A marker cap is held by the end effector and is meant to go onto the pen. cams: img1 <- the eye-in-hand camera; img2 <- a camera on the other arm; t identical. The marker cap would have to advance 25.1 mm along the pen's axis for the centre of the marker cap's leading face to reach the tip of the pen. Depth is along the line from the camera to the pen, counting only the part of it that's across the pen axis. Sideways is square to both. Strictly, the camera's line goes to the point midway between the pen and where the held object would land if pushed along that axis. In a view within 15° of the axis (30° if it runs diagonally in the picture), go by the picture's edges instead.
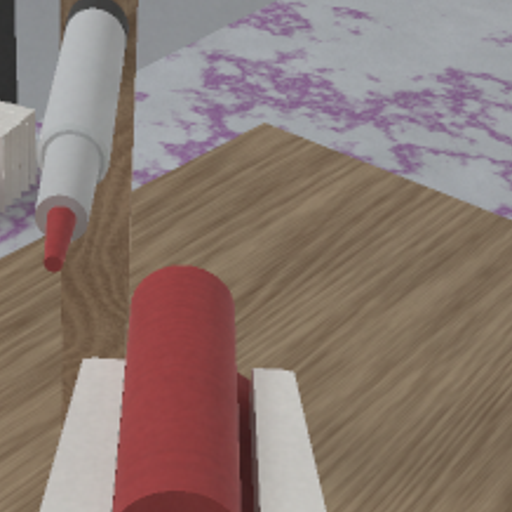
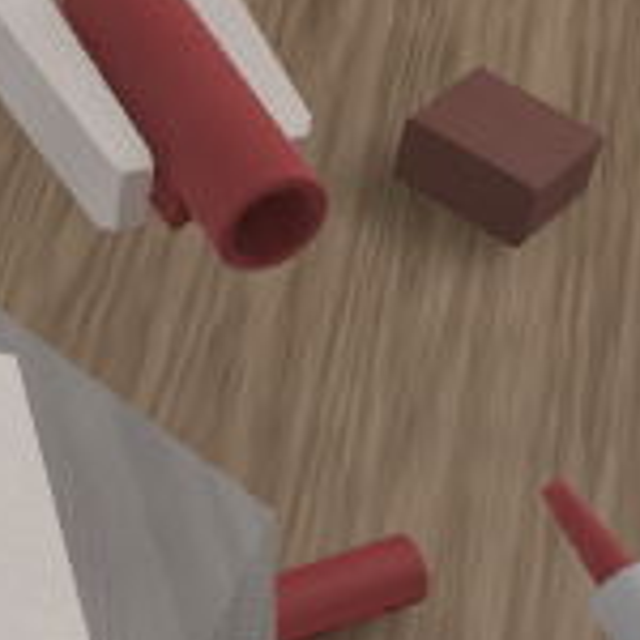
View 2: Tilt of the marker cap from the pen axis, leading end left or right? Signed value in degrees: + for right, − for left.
0

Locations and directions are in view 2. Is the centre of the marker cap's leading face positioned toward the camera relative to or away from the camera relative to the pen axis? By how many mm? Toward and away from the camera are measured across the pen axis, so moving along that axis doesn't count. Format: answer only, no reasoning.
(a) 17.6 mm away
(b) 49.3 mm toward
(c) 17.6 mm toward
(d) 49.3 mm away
c

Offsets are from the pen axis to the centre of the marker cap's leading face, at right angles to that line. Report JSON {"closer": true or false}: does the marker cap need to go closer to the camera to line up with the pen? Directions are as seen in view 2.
{"closer": false}

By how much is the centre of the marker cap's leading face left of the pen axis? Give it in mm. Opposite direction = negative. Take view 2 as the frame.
6.1
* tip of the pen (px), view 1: (53, 264)
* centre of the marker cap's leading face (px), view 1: (183, 308)
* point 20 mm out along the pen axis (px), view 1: (34, 361)
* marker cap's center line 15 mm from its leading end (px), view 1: (180, 399)
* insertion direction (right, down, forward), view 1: [-0.08, -0.63, 0.77]
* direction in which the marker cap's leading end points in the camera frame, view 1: [-0.08, -0.63, 0.77]
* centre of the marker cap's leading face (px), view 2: (273, 225)
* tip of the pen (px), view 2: (553, 489)
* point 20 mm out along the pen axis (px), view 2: (434, 325)
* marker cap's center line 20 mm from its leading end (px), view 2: (173, 81)
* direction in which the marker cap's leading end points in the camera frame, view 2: [0.37, 0.71, -0.59]
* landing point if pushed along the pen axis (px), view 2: (421, 439)
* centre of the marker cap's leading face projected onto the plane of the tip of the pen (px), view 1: (186, 189)

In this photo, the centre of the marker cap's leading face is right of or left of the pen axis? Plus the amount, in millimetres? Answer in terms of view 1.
14.2 mm right

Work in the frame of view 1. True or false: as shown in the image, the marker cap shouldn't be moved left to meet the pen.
False

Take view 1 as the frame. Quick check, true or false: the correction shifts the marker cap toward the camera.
False

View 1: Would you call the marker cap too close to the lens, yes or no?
Yes
